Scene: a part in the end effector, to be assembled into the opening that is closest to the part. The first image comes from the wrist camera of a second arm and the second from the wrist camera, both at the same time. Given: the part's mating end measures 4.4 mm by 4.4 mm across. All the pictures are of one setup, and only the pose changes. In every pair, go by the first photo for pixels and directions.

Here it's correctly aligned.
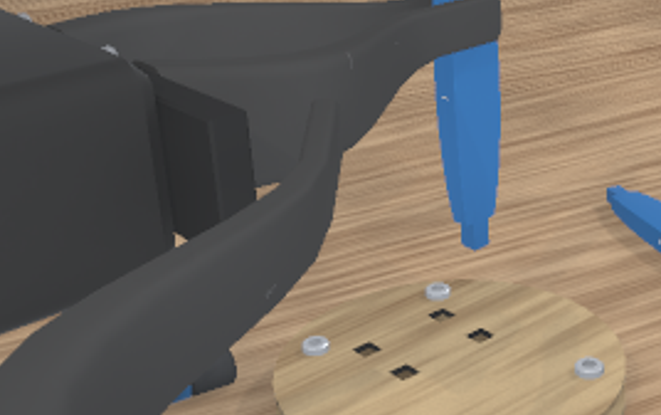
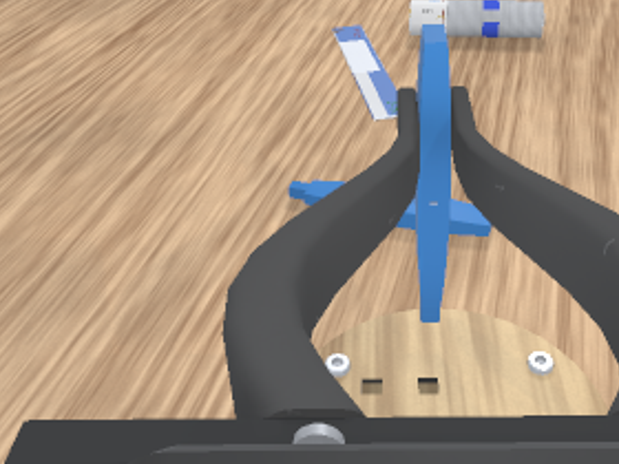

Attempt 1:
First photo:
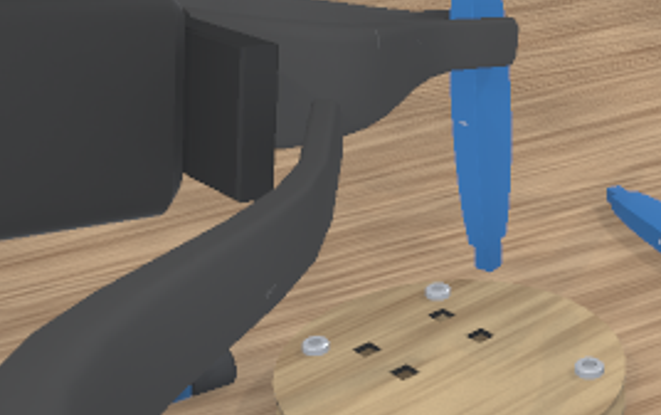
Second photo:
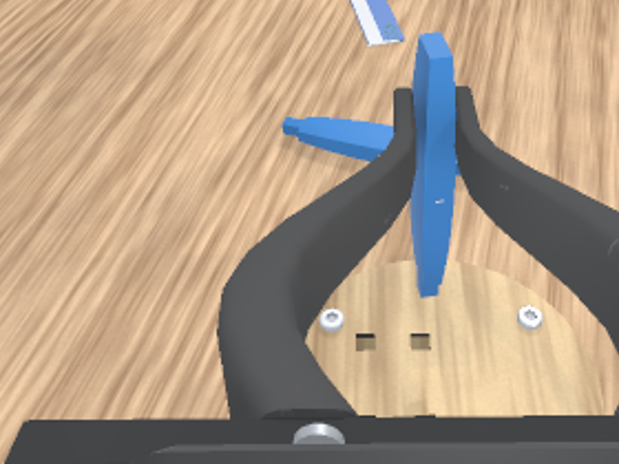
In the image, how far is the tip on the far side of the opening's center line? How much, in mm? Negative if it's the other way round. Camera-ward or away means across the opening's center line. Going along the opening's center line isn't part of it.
+0.4
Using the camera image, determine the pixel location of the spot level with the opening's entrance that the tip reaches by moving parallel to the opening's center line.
(491, 334)

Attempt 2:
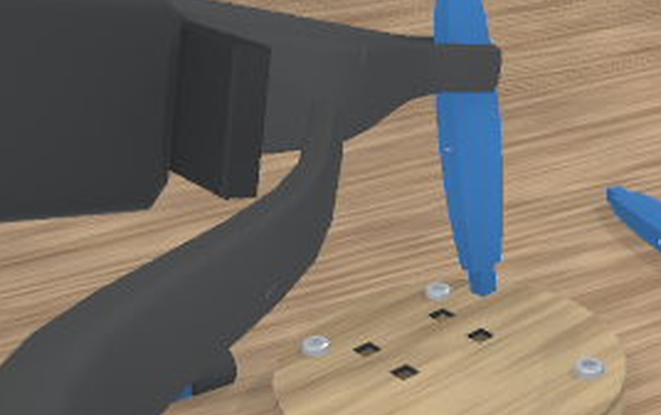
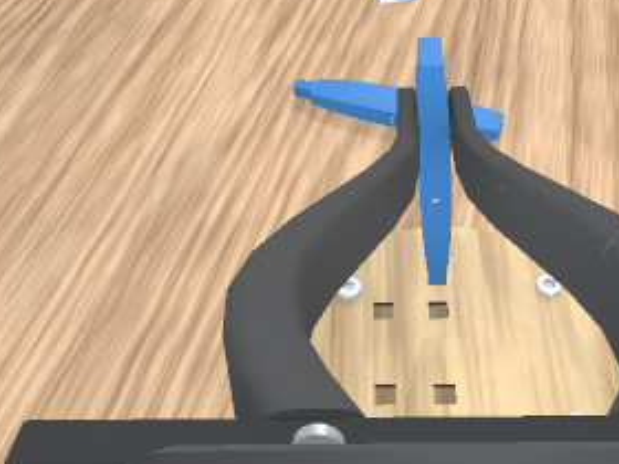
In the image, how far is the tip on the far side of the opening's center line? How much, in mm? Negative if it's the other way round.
+1.9
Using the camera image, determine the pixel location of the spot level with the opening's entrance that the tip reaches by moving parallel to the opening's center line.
(485, 331)

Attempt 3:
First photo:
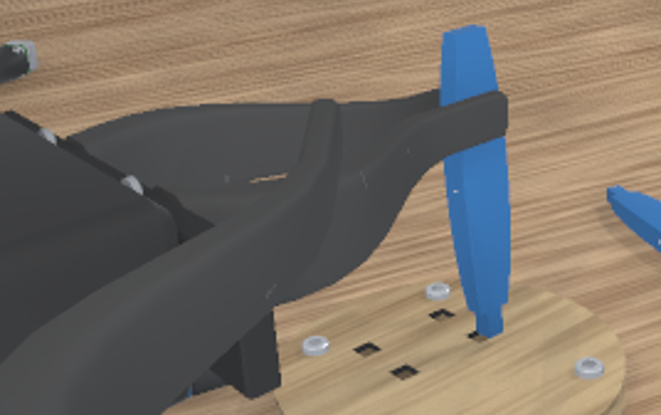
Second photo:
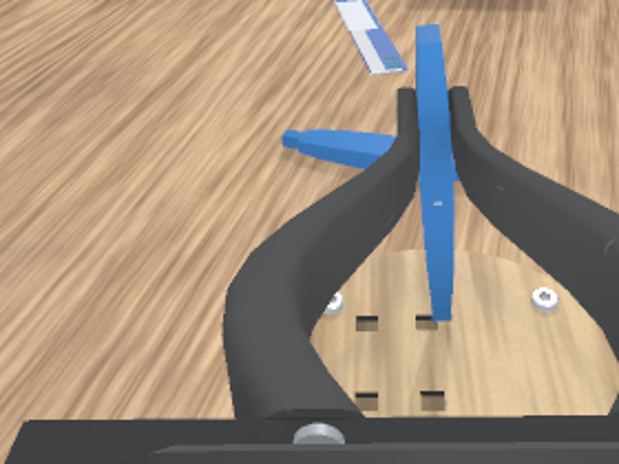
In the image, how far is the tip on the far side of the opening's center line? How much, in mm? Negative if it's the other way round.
-2.5
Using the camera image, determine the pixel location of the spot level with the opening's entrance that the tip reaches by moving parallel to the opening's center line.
(490, 340)

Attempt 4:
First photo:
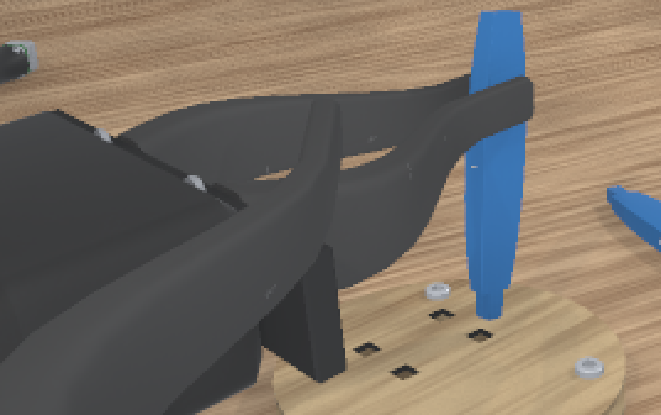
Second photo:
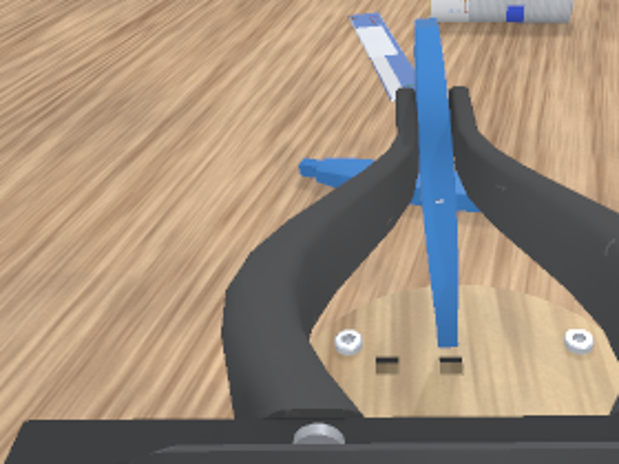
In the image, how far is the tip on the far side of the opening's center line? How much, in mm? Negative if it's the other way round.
+2.8
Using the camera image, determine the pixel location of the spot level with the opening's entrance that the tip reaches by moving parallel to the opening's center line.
(489, 329)
